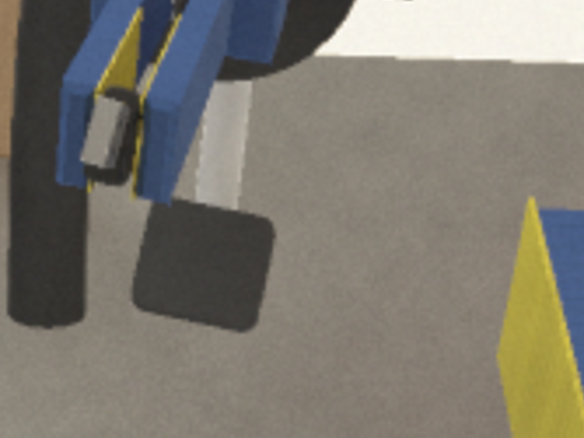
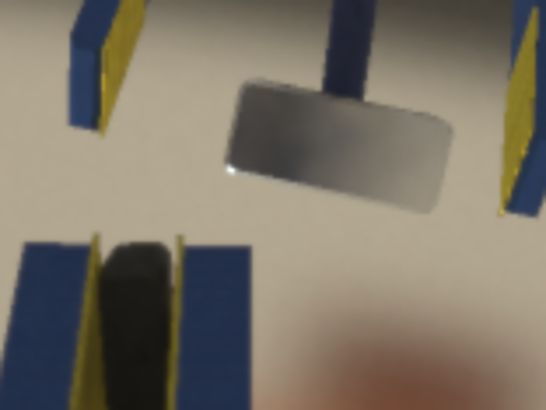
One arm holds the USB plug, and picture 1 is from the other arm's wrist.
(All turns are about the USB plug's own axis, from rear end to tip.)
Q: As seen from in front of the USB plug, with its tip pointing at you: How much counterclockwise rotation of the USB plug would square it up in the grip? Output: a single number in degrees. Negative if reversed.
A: 5

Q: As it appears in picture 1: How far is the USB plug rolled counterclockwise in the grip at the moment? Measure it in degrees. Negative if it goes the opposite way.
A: -5
